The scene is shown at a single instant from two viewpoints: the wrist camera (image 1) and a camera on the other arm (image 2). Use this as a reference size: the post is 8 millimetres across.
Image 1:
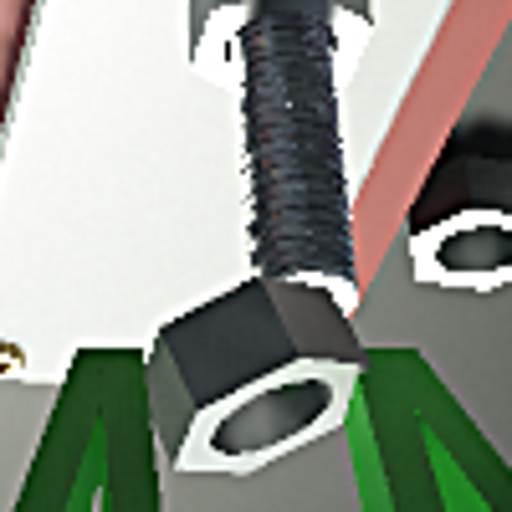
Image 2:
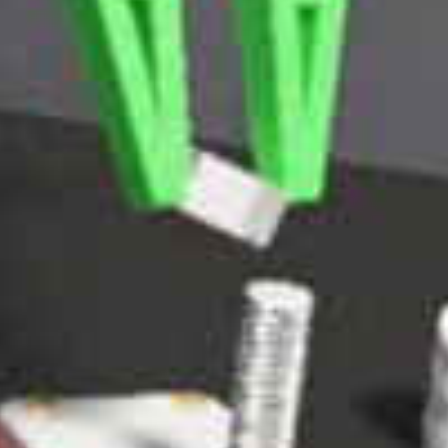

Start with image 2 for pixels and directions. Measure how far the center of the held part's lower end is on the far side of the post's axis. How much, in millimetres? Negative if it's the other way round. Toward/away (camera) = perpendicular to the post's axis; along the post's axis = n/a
+2.1

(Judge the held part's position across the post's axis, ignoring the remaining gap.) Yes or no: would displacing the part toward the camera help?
Yes

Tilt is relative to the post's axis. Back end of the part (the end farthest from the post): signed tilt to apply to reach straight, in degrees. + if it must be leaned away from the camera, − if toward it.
-10.8°

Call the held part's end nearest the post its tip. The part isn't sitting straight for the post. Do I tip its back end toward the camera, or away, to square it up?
Toward

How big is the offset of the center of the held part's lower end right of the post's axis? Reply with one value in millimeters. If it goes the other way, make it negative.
-9.5

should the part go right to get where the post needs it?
yes

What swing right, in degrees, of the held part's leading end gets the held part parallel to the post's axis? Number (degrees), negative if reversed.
+17.1

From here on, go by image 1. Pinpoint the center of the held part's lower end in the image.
(231, 333)

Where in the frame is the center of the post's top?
(306, 301)

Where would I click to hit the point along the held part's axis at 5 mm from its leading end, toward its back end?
(261, 395)

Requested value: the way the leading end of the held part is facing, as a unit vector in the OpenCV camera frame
[-0.36, -0.77, 0.52]

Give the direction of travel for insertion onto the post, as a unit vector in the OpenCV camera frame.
[-0.02, -0.81, 0.59]

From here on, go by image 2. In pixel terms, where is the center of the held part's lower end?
(209, 220)

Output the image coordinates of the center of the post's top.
(279, 292)

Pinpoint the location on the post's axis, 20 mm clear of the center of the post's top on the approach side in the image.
(302, 129)

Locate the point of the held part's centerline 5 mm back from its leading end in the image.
(227, 182)

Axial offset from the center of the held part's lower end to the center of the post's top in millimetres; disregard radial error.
7.1 mm

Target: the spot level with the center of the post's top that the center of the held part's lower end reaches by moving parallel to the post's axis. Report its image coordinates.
(202, 276)

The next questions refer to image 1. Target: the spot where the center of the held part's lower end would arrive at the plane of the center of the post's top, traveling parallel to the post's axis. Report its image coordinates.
(224, 246)

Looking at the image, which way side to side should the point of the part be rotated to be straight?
Right

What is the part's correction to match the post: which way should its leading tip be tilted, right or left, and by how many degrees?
Right, 19.7 degrees

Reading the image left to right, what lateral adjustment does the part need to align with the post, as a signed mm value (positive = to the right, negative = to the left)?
+5.4 mm

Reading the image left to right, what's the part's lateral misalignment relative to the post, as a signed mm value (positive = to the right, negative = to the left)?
-5.4 mm
